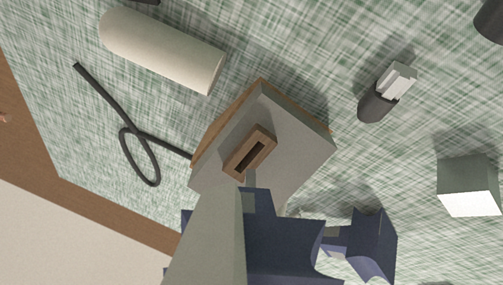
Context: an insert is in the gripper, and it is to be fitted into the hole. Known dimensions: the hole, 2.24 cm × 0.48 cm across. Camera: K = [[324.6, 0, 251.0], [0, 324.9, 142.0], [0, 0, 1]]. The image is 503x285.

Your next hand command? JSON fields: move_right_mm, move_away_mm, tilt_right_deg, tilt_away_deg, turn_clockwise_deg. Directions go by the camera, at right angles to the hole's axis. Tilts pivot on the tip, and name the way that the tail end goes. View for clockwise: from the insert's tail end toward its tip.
{"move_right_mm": 0.1, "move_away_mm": 0.0, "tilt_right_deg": 0, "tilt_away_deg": 0, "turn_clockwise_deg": 32}

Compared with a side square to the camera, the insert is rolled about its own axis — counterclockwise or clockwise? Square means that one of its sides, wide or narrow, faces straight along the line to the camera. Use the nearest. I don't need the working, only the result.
Clockwise

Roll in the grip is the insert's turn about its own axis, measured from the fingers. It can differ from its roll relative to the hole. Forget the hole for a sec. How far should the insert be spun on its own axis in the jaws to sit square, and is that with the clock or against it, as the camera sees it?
23 degrees against the clock

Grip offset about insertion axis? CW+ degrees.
+23°
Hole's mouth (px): (249, 157)
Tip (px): (248, 188)
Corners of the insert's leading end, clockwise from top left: (246, 168), (255, 169), (251, 206), (242, 205)
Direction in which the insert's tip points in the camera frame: [0.00, -0.45, 0.89]
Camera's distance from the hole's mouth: 17.8 cm
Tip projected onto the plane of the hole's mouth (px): (249, 157)
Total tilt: 0 deg
